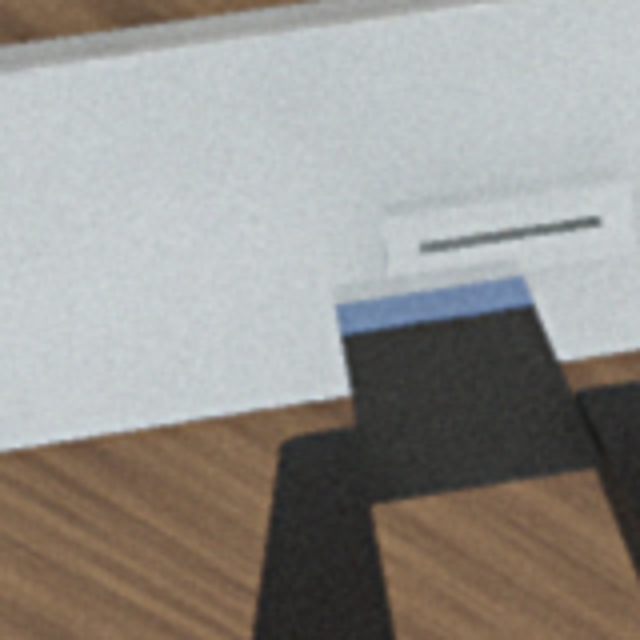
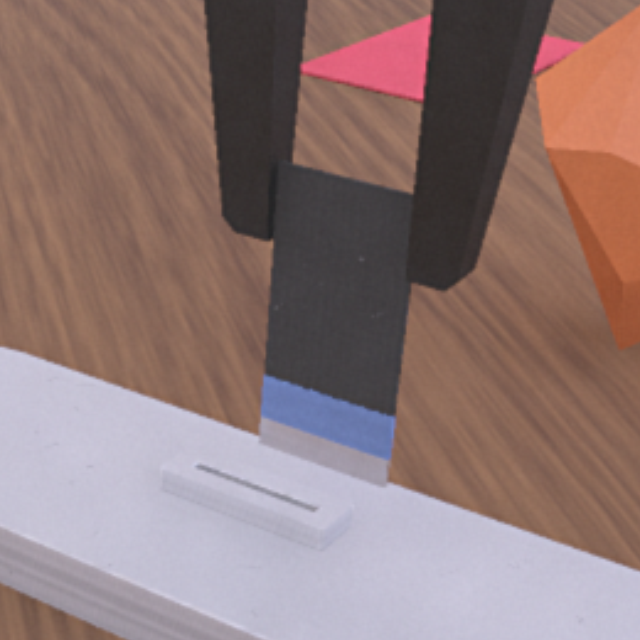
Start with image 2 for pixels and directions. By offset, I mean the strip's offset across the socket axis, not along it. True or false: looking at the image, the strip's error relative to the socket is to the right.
True
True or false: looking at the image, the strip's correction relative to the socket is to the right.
False
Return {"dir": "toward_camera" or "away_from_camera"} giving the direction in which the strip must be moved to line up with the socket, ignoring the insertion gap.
{"dir": "away_from_camera"}
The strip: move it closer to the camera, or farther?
Farther
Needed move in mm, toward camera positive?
-5 mm
